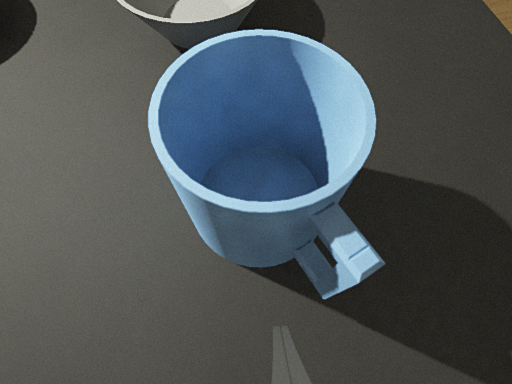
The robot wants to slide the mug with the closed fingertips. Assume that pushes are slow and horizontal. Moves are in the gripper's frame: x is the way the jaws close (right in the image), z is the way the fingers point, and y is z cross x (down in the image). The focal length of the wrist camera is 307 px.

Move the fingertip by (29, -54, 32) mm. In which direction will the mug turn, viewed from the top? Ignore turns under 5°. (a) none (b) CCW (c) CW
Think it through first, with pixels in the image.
The push goes from (279, 336) to (334, 185).
In the image, it goes mostly up.
The center of mass is at (265, 181). Projected to the push's height, it's at (266, 165).
The push's line passes right of the center of mass.
Pushing up, right of the center of mass, turns it counterclockwise.
Answer: b
